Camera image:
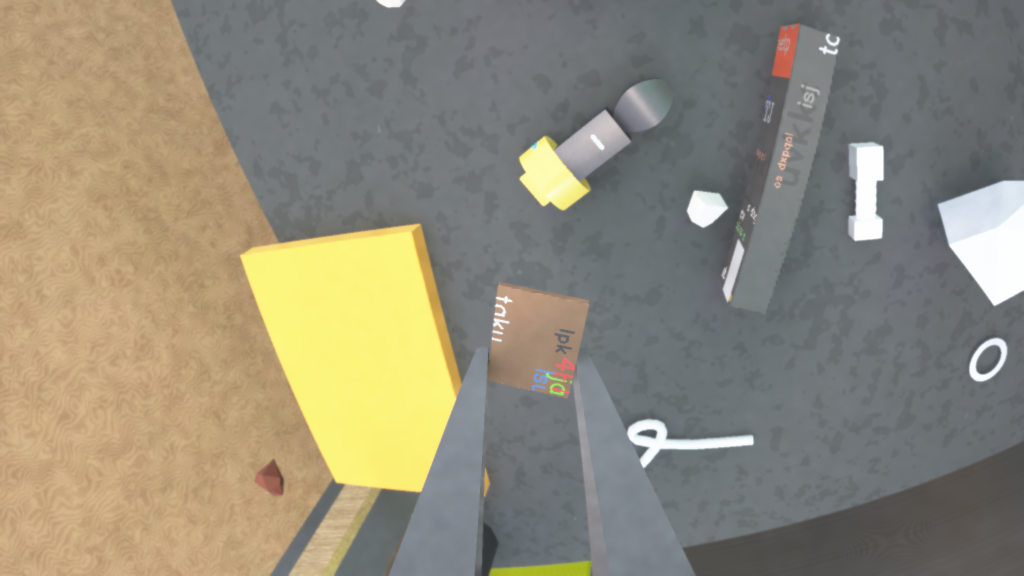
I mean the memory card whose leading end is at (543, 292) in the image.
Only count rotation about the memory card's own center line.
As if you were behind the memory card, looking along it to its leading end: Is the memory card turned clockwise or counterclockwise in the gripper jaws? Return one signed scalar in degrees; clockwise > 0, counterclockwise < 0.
-12
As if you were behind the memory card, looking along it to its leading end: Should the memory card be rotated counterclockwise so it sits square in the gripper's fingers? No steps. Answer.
no
